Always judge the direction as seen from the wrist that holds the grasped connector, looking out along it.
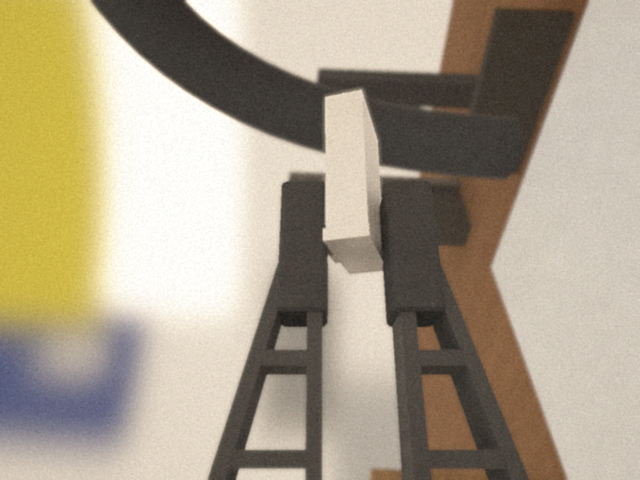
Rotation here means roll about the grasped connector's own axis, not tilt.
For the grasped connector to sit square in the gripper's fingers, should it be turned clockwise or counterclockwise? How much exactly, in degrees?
17 degrees clockwise
